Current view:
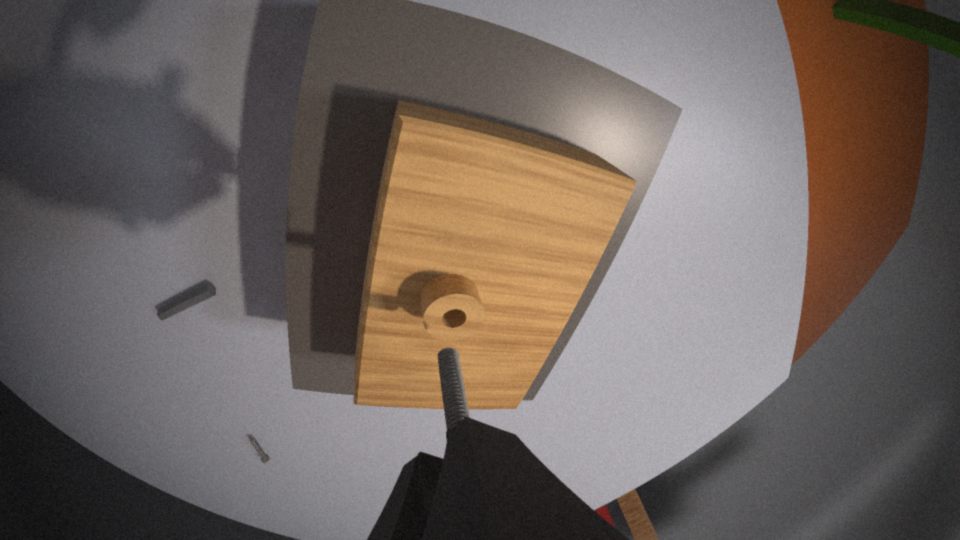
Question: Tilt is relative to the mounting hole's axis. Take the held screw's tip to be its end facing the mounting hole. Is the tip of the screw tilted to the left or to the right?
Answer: The tip is tilted to the right.
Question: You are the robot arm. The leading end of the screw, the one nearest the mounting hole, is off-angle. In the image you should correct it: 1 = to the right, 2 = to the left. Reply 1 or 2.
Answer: 2
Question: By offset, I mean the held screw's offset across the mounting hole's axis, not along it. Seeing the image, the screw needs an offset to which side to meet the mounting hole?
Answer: The right
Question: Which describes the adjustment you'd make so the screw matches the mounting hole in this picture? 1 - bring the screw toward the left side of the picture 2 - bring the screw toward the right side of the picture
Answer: 2
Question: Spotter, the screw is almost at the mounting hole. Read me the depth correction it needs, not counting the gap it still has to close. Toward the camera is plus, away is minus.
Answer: +3.6 mm
